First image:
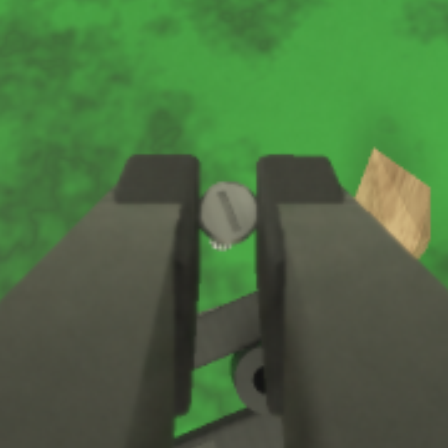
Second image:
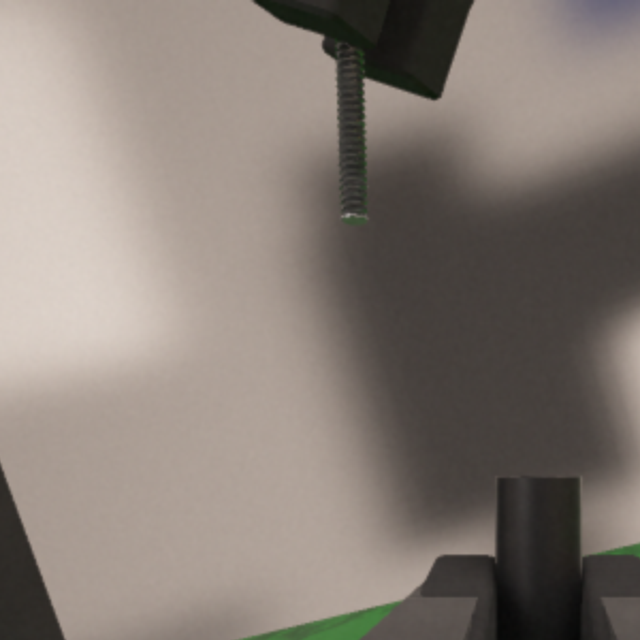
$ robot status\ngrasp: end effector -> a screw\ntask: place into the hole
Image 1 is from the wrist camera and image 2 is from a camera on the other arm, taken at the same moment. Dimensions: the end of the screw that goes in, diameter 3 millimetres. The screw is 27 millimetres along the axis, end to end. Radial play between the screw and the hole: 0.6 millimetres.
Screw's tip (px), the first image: (221, 238)
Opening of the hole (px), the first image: (267, 380)
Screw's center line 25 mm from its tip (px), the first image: (228, 214)
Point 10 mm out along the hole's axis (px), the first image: (272, 385)
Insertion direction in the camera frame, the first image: [-0.03, 0.22, 0.97]
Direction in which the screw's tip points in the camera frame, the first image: [-0.04, 0.24, 0.97]
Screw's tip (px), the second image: (354, 221)
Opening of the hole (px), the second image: (538, 476)
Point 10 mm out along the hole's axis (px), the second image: (538, 382)
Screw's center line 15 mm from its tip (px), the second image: (350, 75)
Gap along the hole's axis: 27 mm
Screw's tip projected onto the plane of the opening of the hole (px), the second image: (359, 476)
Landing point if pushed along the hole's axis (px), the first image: (218, 252)
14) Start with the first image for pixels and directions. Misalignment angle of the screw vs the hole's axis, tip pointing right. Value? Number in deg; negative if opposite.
0
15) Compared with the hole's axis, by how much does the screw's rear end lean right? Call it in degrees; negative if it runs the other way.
0
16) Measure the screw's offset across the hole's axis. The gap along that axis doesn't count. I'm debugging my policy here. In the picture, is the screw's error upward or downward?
Upward
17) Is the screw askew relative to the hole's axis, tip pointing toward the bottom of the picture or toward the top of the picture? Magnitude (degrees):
Down, 1 degree
